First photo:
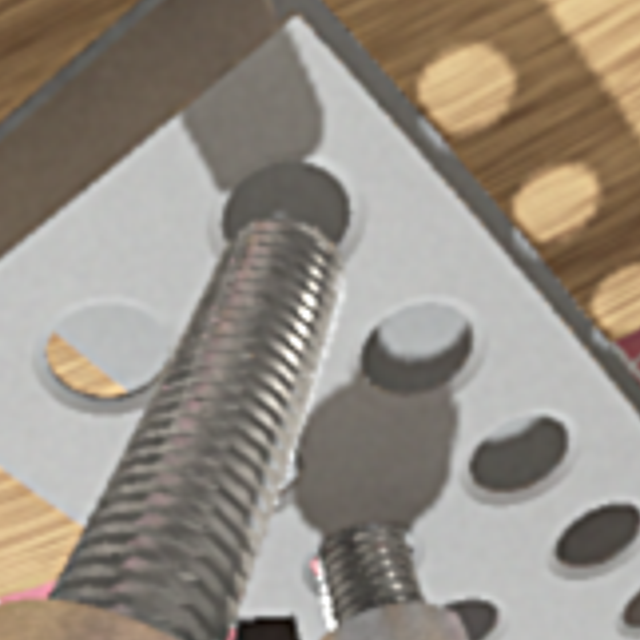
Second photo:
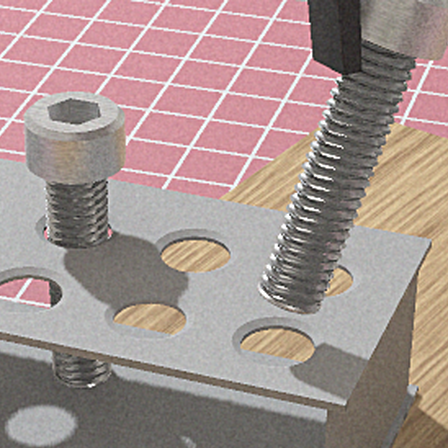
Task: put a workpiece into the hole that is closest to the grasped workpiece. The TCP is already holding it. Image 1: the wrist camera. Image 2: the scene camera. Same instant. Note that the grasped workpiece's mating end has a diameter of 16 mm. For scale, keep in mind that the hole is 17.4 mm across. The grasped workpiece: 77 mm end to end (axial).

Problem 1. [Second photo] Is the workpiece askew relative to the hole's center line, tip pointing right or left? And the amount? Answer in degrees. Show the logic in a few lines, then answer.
Tip at (287, 299)
50 mm back along its center line: (365, 97)
If it were straight, that would be at (296, 102)
The difference has a component of 70.3 px right
At about 4.63 px/mm, that's 70.3 / 4.63 = 15.2 mm
Its tail end leans asin(15.2 / 50) = 18° that way, so its tip points left
Answer: 18° left
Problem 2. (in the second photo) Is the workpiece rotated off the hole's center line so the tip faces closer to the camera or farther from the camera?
closer
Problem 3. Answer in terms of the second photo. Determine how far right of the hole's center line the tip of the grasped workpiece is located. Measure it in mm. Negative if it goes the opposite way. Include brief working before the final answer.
Tip at (287, 299), hole at (277, 341)
Gap along the axis ≈ 10.8 mm
Pushed straight in, it lands at (286, 339)
Its miss has a component of 8.4 px right
Scale that way ≈ 4.31 px/mm
Offset = 8.4 / 4.31 = 1.9 mm
Answer: +1.9
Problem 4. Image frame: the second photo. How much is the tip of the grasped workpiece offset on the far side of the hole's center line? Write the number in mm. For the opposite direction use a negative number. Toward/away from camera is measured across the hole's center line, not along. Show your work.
The second photo: tip at (287, 299), hole at (277, 341)
The first photo: tip at (284, 270), hole at (288, 223)
Let g be the gap along the axis, d the offset away from the second photo's camera, and s the offset to the right in the second photo
s ≈ 1.9 mm
In the second photo it looks 9.6 mm out along the axis: 0.83 g + 0.55 d = 9.6
In the first photo it looks -2.1 mm across the axis (right is positive): -0.77 d - 0.64 s = -2.1
Solving: g = 10.8 mm, d = 1.1 mm
Answer: +1.1
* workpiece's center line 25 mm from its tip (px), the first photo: (233, 400)
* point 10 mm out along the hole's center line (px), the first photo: (301, 265)
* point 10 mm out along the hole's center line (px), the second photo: (279, 305)
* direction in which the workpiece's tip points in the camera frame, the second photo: [-0.32, 0.86, 0.40]
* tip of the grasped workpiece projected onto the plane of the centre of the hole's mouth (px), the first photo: (271, 223)
